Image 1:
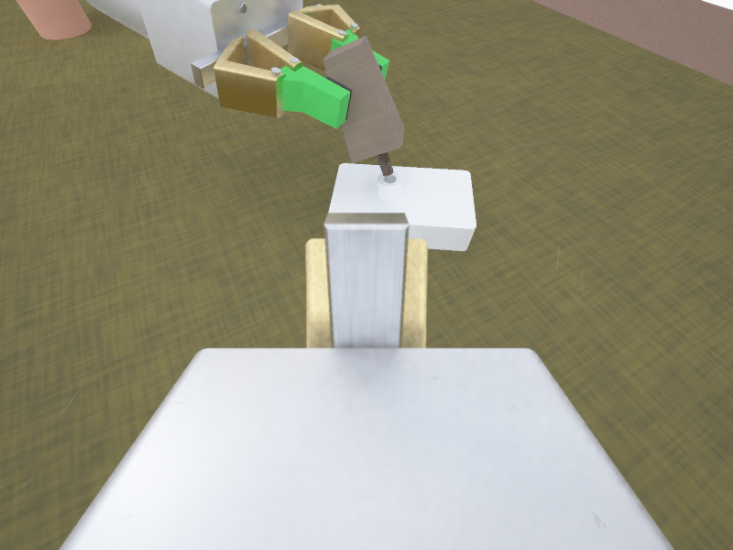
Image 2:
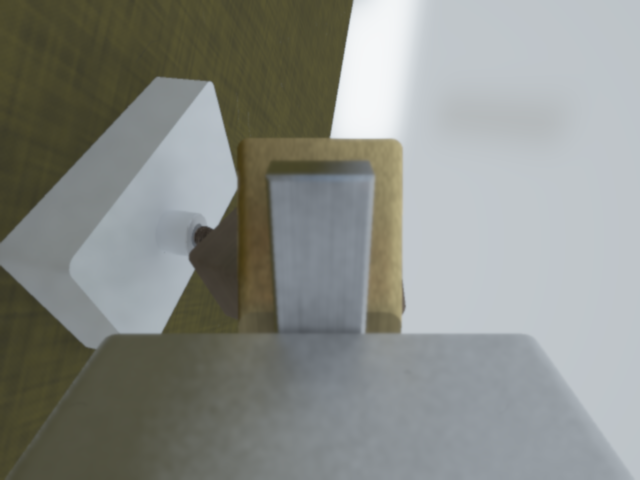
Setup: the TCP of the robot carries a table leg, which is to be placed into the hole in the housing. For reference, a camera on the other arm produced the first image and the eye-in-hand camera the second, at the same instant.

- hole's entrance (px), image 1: x=389, y=178
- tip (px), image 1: x=388, y=173
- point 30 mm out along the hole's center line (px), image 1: x=392, y=139
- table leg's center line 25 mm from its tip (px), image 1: x=376, y=138
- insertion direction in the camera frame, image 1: [0.01, 0.56, 0.83]
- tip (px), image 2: x=201, y=235
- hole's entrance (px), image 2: x=197, y=235
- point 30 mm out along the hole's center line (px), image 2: x=273, y=247
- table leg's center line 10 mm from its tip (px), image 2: x=220, y=243
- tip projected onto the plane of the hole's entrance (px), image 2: x=194, y=234
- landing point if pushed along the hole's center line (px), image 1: x=388, y=176
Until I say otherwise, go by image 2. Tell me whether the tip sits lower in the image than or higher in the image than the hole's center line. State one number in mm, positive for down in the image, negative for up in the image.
0
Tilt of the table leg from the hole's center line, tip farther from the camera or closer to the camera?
farther
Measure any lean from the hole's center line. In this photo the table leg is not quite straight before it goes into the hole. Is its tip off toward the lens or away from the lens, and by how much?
Away from the lens, 21.6°
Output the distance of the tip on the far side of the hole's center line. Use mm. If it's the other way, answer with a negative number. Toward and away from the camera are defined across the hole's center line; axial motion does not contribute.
-2
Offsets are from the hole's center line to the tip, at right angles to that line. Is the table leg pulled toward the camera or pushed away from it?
pulled
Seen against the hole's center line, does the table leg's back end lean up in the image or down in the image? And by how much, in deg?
10.6 deg down
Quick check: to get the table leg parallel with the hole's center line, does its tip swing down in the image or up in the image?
down
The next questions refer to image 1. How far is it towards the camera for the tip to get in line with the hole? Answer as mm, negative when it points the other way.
2
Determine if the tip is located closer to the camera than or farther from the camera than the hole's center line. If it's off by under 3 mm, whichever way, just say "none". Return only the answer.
none
